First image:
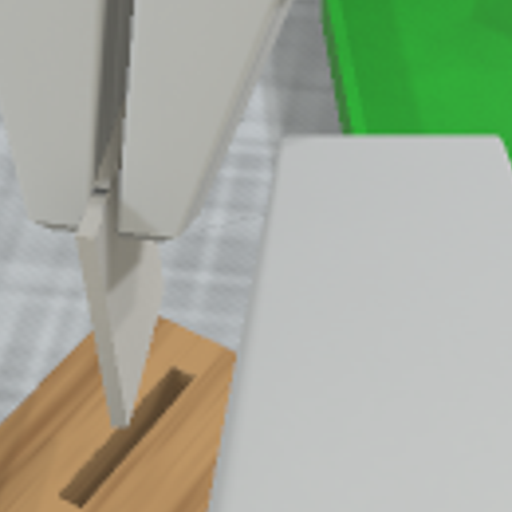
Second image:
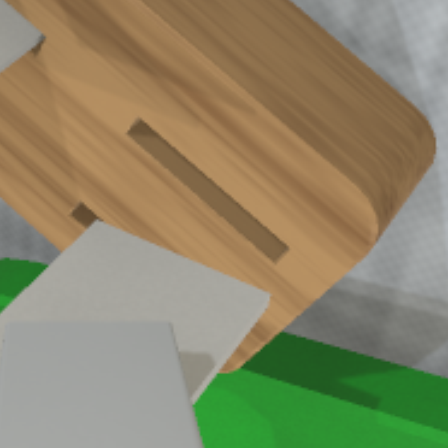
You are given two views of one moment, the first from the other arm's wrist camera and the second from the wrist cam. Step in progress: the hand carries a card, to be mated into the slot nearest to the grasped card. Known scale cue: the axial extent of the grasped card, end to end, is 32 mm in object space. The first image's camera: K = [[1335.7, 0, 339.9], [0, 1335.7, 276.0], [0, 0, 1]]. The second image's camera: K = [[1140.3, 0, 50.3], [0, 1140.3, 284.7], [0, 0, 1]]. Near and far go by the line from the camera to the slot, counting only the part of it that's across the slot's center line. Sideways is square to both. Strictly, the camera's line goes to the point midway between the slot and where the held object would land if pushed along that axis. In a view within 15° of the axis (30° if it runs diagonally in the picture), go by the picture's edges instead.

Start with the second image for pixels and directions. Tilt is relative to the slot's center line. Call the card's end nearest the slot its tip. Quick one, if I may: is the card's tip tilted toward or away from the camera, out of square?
Away

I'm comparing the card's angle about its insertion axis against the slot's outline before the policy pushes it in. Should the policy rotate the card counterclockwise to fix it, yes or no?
No.

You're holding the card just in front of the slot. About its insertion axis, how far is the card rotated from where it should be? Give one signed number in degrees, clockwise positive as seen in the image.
-24.6°

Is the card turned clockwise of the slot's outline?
No.

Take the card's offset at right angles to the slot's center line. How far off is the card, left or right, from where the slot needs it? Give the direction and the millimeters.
3.6 mm right
